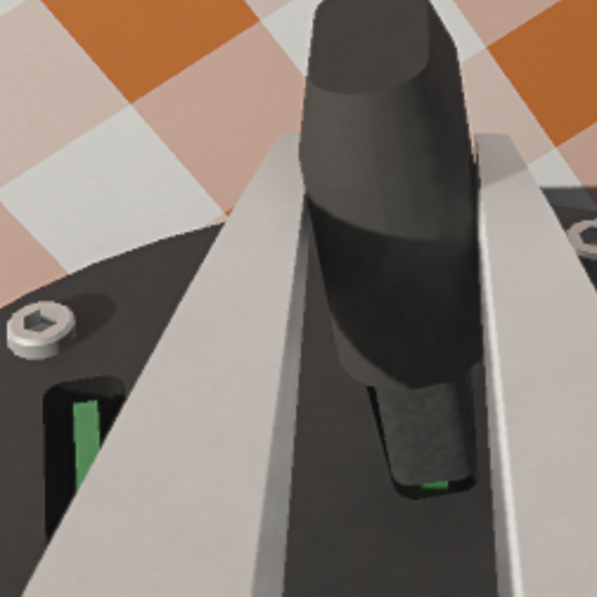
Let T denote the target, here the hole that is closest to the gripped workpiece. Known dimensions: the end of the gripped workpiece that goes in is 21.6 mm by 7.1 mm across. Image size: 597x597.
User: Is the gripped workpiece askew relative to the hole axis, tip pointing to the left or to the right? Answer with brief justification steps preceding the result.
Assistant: Tip at (433, 397)
30 mm back along its center line: (381, 102)
If it were straight, that would be at (424, 107)
The difference has a component of 43.4 px to the left
At about 12.55 px/mm, that's 43.4 / 12.55 = 3.5 mm
Its back end leans asin(3.5 / 30) = 7° that way, so its tip points to the right
=> right
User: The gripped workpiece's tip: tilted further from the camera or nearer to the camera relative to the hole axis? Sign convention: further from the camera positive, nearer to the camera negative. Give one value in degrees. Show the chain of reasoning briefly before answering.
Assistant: If it were straight, the gripped workpiece would be seen about 48° from end-on
It's seen about 51° from end-on
Its back end leans 51 - 48 = 3° further from the camera, so its tip points nearer to the camera
=> -3
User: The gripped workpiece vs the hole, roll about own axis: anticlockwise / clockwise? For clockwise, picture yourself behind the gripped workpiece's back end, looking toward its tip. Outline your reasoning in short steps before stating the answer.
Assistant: Across its tip, its midline runs from (392, 402) to (473, 393)
Matched to the hole, that would run from (393, 407) to (472, 387)
So it's rolled about 11° clockwise
=> clockwise
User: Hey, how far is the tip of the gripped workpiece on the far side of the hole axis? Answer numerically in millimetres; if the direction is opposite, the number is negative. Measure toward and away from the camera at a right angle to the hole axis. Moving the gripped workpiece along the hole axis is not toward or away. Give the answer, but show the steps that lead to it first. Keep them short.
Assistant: Tip at (433, 397), hole at (414, 407)
Gap along the axis ≈ 4.4 mm
Pushed straight in, it lands at (434, 435)
Its miss has a component of 28.8 px nearer to the camera
Scale that way ≈ 7.85 px/mm
Offset = 28.8 / 7.85 = 3.7 mm
=> -3.7
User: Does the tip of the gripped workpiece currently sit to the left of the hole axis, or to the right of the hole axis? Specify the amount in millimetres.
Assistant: right, 1.7 mm
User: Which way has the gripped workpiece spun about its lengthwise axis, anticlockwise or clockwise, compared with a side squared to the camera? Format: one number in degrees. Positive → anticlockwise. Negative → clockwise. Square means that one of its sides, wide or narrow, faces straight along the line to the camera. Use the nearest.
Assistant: -6
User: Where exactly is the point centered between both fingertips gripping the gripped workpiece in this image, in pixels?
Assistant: (393, 154)
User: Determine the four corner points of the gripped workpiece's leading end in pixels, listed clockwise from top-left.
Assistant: (393, 326), (469, 317), (478, 479), (392, 489)
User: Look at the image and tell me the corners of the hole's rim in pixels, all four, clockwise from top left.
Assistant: (352, 336), (429, 324), (484, 487), (397, 503)
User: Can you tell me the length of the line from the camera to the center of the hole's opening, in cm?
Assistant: 15.8 cm
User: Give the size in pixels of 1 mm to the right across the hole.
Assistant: 11.0
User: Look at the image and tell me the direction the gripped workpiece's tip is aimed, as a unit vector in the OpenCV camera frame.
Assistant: [0.15, 0.90, 0.42]
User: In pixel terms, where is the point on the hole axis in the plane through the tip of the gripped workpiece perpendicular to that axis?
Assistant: (413, 370)
